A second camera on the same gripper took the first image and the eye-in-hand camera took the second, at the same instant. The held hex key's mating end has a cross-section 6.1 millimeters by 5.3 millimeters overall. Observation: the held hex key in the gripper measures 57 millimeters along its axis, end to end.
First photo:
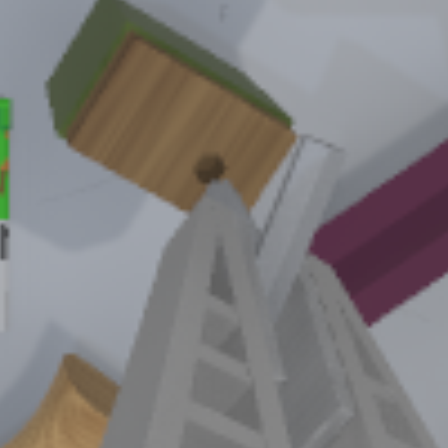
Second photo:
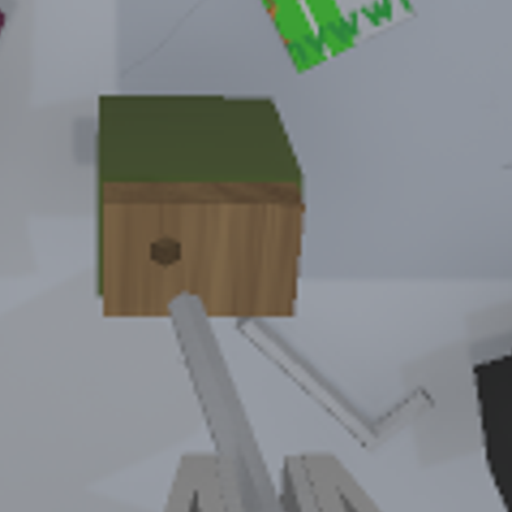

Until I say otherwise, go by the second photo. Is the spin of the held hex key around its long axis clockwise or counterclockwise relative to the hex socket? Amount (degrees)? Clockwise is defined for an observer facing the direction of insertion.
Unclear from this view: somewhere between 5° counterclockwise and 38° counterclockwise. I'd look again from closer, or from another side.
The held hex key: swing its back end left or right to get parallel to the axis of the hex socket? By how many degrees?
8° left
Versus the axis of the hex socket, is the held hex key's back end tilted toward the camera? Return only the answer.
No
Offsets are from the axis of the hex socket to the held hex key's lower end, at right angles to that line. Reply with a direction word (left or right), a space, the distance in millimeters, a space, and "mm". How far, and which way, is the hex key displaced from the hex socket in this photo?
right 2.2 mm
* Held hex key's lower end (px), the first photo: (220, 196)
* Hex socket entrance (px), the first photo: (209, 168)
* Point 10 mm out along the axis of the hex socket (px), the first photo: (220, 185)
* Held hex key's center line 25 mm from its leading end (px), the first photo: (237, 231)
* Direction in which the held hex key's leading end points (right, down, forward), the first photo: [0.01, -0.10, 0.99]
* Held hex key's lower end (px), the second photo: (184, 306)
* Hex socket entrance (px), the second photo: (165, 251)
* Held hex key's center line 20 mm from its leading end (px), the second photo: (211, 380)
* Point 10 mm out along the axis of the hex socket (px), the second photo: (168, 279)
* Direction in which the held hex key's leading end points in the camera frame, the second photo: [-0.15, -0.56, 0.82]
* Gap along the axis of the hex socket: 19.0 mm
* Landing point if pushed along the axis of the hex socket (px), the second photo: (178, 251)
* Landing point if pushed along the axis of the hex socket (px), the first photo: (200, 163)
